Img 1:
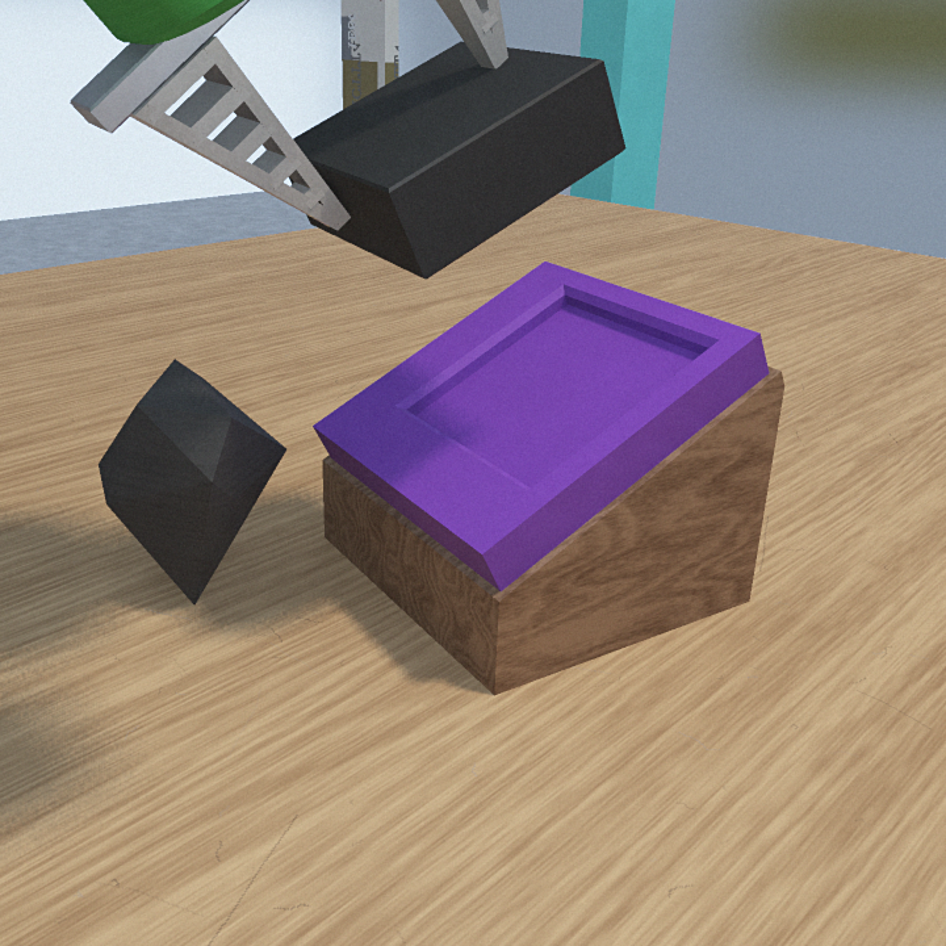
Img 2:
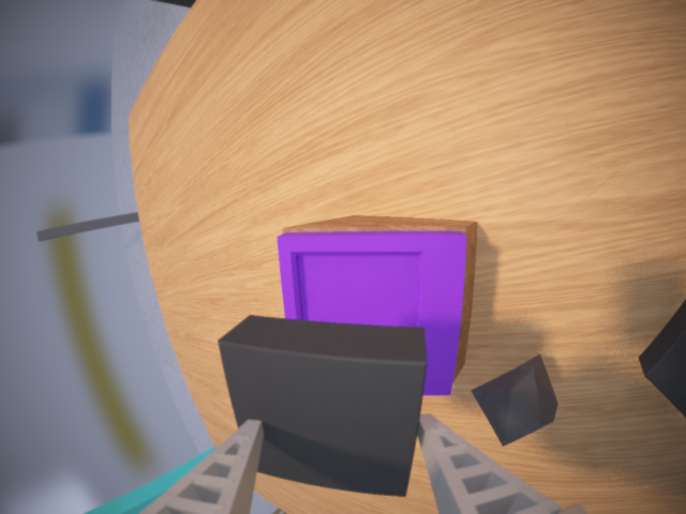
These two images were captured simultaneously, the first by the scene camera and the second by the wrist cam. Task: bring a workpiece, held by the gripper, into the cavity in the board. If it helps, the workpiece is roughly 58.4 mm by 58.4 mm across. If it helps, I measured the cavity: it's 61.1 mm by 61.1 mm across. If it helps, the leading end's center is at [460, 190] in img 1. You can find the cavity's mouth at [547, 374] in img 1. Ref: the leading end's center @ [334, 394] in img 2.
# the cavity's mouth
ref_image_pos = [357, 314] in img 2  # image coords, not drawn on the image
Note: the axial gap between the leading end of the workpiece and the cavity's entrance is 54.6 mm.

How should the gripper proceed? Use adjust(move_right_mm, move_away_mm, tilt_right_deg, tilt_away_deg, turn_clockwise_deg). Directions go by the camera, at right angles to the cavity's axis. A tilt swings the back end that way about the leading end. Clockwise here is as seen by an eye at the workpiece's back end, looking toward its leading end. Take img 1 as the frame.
adjust(3.6, -6.7, -1, 1, -1)
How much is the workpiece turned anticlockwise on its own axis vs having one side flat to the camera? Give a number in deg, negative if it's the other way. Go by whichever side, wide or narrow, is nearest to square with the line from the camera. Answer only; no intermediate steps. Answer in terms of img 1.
26
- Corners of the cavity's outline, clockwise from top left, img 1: [403, 404], [562, 289], [708, 342], [529, 482]
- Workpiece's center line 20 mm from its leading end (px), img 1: [431, 113]
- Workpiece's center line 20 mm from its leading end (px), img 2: [319, 431]
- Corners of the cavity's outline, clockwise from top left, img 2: [294, 255], [419, 255], [415, 367], [304, 361]
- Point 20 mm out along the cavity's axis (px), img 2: [350, 332]
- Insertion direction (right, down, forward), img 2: [0.19, -0.23, 0.95]
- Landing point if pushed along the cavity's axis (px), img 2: [357, 328]
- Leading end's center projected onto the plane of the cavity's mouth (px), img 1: [530, 367]
